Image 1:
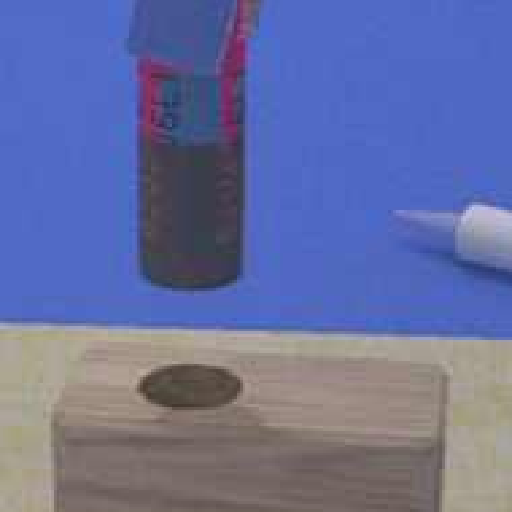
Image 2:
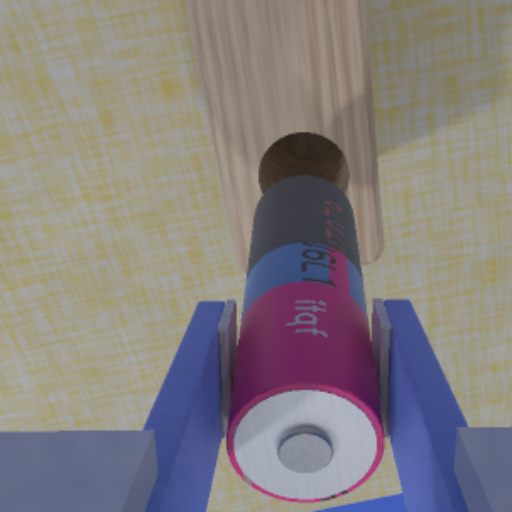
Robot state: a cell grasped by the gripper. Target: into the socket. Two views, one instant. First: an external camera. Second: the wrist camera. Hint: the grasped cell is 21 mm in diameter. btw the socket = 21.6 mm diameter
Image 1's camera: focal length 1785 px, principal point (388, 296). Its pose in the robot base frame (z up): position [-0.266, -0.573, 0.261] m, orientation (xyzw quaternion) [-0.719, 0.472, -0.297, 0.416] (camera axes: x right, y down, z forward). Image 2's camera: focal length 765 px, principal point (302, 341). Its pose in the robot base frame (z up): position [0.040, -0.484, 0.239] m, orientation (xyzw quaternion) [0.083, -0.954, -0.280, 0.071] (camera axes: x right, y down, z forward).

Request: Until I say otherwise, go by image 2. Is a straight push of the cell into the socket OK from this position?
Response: Yes. It's lined up and straight, so slide it straight in.
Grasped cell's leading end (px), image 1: (191, 272)
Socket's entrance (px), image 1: (190, 386)
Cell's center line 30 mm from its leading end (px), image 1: (191, 129)
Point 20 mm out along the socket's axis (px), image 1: (190, 297)
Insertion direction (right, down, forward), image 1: [-0.04, 0.92, 0.40]
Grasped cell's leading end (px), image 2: (304, 222)
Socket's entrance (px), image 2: (303, 176)
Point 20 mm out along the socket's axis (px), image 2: (304, 212)
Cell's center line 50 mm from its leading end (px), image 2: (304, 360)
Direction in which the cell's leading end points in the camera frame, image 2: [0.00, -0.55, 0.83]
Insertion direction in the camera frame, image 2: [0.00, -0.56, 0.83]
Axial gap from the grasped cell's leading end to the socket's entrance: 25.6 mm
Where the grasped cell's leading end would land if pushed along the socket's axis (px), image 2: (303, 176)
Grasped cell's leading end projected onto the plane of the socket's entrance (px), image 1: (191, 386)
